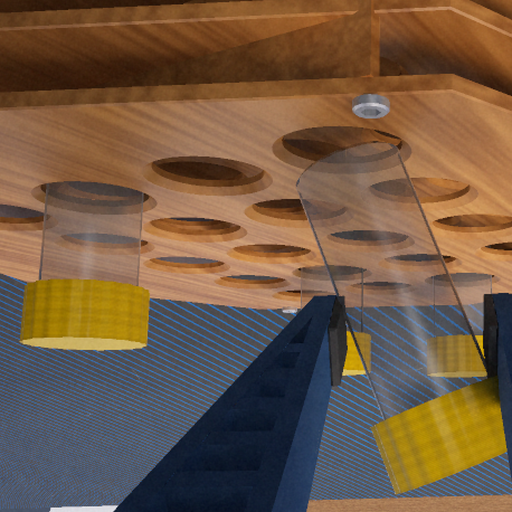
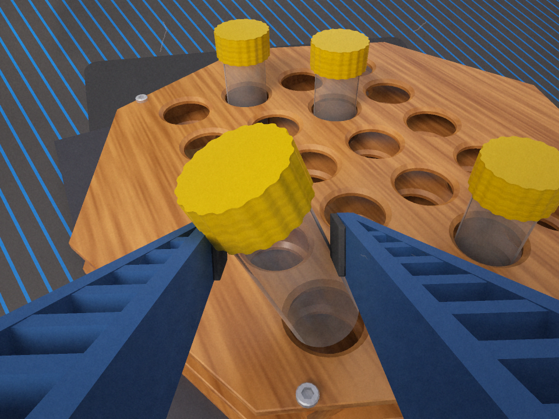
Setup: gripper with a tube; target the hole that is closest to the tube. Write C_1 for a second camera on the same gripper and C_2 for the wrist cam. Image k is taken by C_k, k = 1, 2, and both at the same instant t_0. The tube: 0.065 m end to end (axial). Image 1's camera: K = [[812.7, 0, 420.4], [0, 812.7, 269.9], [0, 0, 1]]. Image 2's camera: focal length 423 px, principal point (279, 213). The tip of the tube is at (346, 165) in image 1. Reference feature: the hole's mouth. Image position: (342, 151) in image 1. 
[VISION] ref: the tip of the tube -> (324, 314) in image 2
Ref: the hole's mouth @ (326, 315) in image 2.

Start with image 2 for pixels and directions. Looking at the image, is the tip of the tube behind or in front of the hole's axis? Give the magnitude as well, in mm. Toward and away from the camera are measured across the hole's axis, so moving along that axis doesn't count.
2.3 mm in front

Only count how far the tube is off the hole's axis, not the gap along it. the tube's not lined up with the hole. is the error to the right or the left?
to the left

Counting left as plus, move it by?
-0.6 mm

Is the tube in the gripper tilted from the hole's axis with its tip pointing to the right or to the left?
right

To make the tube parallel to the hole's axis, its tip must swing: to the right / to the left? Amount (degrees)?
20° left

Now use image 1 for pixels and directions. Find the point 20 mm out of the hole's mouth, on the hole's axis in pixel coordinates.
(341, 244)

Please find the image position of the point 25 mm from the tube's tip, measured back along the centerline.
(389, 275)

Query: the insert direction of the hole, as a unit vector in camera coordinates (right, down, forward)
[-0.01, -0.98, 0.20]

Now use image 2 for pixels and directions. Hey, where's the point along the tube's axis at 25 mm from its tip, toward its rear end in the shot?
(296, 270)

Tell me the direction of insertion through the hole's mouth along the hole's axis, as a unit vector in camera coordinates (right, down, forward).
[0.02, 0.71, 0.70]

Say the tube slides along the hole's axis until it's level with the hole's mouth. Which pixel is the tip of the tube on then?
(323, 321)

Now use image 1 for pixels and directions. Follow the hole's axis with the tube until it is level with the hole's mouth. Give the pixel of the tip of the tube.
(346, 148)

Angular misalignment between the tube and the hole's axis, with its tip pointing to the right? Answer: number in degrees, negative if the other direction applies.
-21

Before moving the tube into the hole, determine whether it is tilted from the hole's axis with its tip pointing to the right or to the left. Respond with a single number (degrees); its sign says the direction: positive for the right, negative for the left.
-21
